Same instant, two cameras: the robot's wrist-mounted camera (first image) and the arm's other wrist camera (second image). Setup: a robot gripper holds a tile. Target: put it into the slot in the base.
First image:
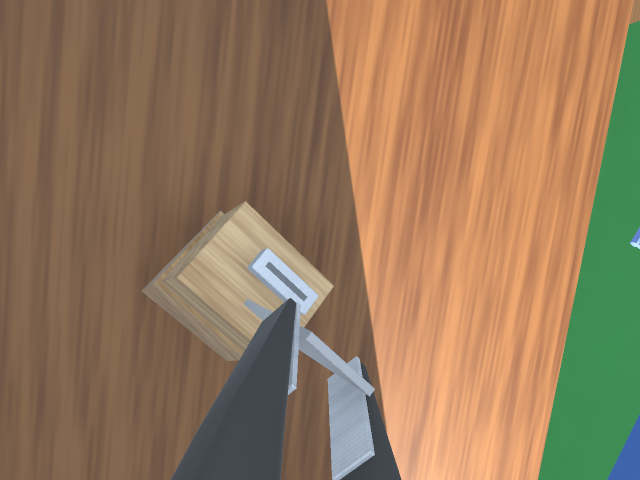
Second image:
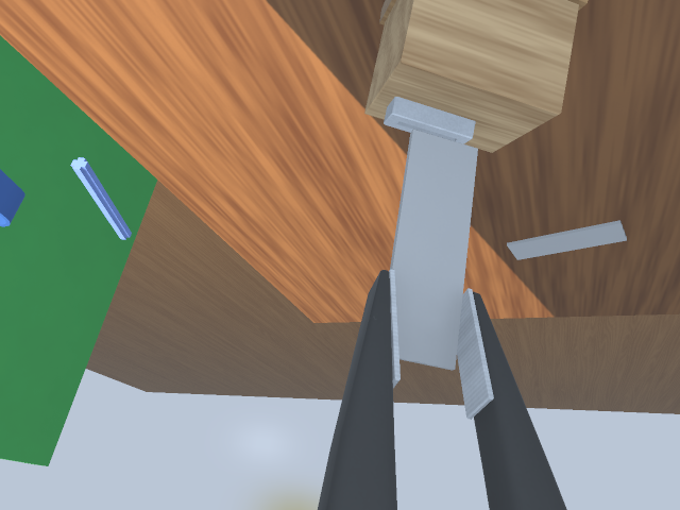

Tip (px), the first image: [266, 320]
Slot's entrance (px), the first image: [286, 281]
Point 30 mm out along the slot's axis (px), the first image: [321, 277]
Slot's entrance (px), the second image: [427, 131]
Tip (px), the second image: [444, 140]
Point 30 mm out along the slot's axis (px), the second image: [410, 214]
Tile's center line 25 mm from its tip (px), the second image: [435, 215]
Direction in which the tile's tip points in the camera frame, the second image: [0.17, -0.94, 0.29]
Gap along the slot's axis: 9.7 mm
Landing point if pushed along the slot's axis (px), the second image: [450, 111]
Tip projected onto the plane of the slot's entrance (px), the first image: [257, 319]
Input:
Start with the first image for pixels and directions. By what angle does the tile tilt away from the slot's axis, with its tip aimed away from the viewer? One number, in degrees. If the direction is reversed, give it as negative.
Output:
6.3
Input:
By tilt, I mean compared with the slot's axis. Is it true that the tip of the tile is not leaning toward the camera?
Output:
Yes
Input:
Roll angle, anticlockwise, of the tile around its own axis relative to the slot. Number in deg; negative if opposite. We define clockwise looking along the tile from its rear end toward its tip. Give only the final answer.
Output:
0.0
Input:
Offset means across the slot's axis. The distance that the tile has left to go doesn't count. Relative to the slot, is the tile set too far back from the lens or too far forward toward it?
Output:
Too far forward toward the lens, 12.3 mm.
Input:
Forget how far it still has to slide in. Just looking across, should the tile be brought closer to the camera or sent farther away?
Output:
farther away
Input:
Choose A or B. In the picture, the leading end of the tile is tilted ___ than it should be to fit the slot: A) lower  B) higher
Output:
B
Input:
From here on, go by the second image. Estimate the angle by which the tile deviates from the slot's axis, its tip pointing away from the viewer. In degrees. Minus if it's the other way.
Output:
8.5
